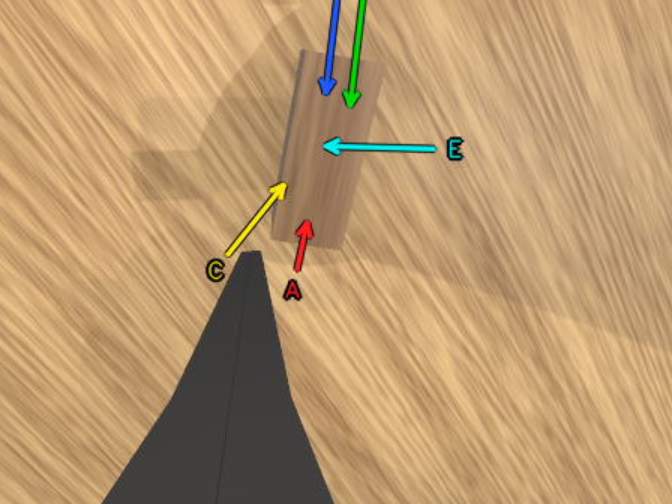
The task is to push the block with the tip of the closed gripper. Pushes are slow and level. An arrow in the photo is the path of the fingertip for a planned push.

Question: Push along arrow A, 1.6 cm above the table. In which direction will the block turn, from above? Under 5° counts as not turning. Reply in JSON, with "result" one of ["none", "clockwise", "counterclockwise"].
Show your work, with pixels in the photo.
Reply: The push goes from (297, 269) to (306, 223).
In the photo, it goes mostly up.
The center of mass is at (320, 147).
The push's line passes through the center of mass.
Pushing up, through the center of mass, slides it with almost no turn.
Answer: {"result": "none"}
